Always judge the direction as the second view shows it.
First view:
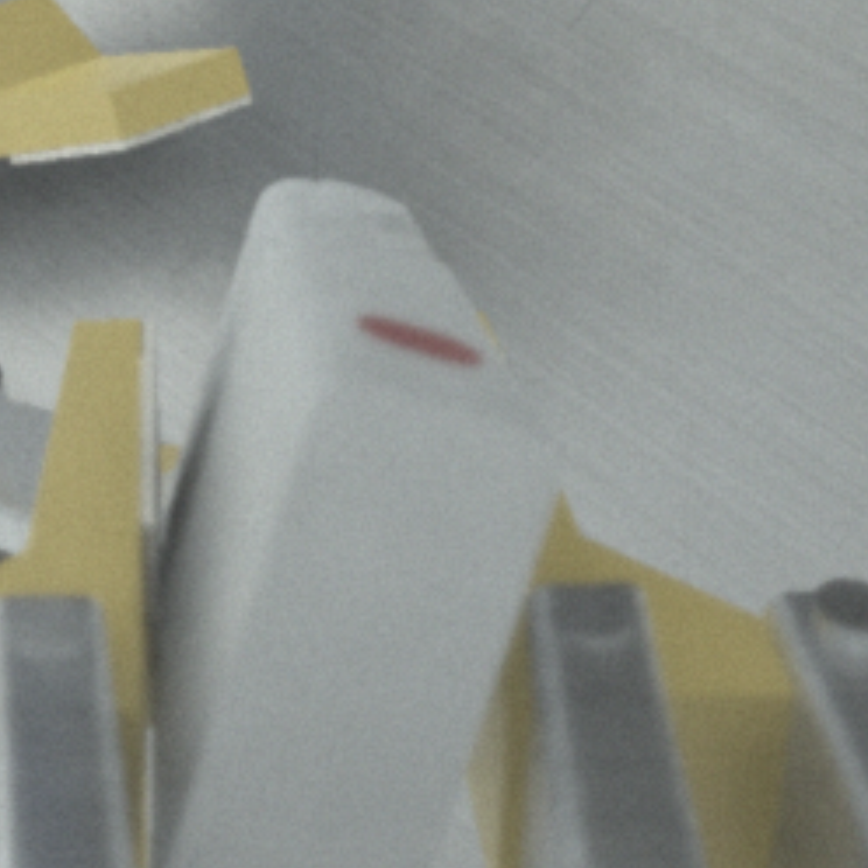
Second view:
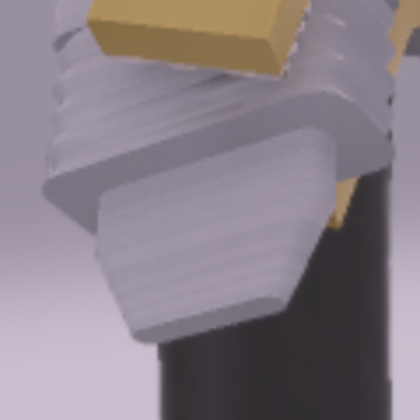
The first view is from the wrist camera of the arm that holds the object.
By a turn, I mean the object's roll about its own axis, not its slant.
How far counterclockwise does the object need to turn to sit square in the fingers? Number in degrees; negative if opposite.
-18
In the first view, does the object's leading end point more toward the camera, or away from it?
Away
